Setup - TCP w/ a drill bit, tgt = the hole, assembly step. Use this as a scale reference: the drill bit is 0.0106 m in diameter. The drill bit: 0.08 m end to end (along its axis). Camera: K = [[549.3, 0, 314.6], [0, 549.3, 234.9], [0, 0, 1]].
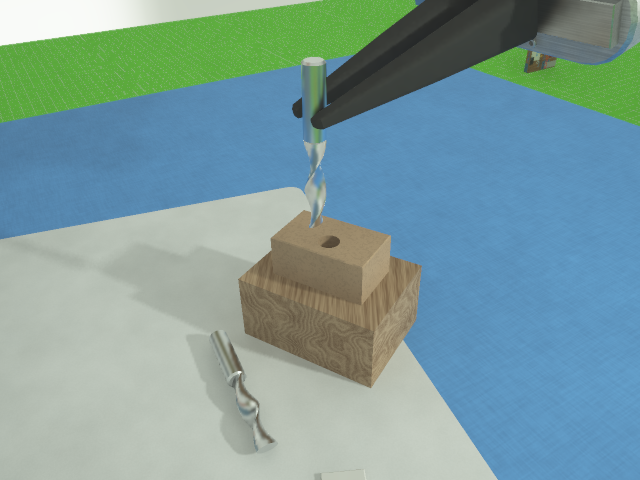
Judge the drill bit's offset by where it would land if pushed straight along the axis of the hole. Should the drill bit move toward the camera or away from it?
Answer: away
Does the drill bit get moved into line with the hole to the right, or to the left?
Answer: right
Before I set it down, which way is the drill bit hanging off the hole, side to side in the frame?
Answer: Left
